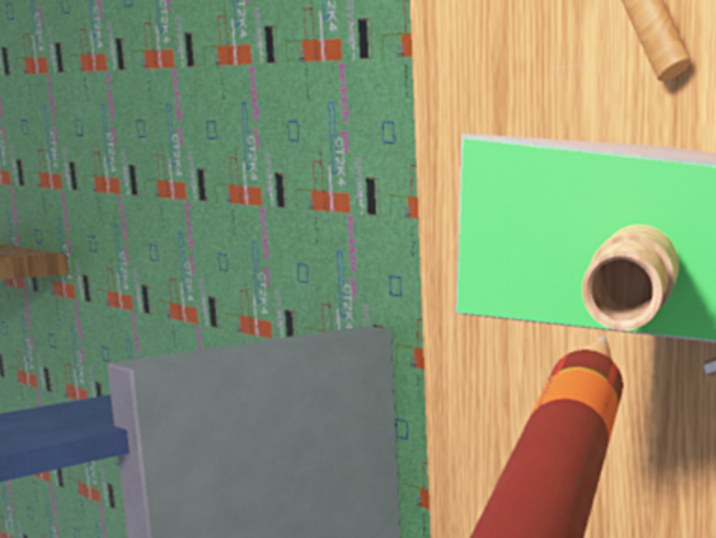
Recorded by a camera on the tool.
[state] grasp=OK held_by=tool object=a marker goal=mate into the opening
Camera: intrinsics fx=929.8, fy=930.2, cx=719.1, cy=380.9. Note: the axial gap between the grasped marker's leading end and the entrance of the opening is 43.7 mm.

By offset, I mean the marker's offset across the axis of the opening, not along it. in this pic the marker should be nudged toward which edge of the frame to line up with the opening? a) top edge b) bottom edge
a

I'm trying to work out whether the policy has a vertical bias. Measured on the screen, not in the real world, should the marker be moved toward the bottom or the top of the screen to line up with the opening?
Top

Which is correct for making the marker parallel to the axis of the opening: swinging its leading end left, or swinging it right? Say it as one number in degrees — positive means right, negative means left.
1

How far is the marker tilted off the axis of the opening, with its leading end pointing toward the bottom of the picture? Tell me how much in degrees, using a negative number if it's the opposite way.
-5

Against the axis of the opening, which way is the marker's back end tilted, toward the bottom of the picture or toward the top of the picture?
Down

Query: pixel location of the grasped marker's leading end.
[603, 339]

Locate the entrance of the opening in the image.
[621, 291]

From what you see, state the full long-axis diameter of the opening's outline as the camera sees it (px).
63 px

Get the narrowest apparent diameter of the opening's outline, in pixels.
61 px

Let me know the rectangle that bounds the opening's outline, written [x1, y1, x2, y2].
[590, 259, 653, 321]

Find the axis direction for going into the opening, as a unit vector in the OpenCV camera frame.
[0.02, -0.27, 0.96]

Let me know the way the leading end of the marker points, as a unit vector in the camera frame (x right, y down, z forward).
[0.00, -0.35, 0.94]

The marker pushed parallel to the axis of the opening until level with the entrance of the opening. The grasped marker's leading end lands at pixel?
[622, 309]

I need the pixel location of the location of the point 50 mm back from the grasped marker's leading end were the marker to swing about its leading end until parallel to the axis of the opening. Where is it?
[573, 389]

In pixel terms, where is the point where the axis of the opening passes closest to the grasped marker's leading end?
[603, 318]
